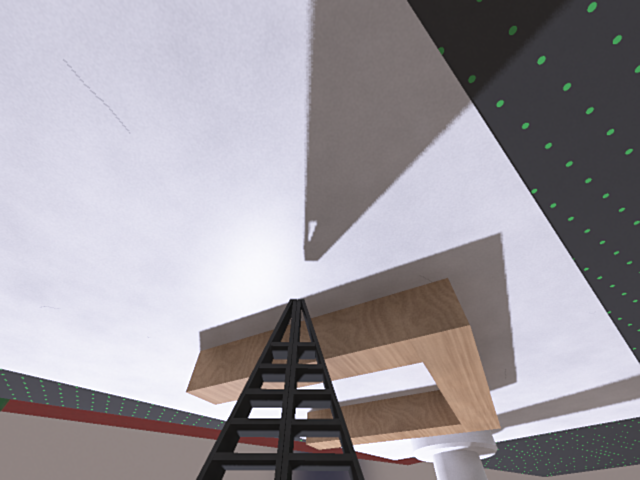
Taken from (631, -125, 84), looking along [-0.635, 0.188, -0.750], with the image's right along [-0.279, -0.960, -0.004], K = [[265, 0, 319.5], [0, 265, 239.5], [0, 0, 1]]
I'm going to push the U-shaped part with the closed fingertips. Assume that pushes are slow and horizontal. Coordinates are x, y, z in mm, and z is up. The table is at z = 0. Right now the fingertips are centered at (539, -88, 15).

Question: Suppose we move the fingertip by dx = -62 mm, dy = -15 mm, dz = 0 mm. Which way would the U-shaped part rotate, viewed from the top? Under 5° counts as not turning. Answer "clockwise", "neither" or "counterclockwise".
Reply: neither
